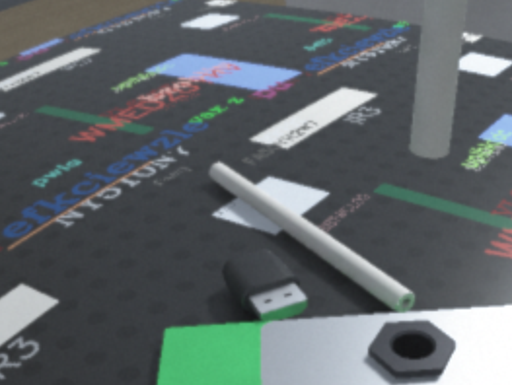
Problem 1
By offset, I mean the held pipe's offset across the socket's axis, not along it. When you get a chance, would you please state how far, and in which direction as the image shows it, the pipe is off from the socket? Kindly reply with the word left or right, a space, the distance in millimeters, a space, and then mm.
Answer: right 0.6 mm

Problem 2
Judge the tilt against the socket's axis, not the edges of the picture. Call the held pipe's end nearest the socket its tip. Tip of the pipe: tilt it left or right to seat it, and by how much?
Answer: Right by 2°

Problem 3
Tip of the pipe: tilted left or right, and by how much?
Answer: Left by 2°
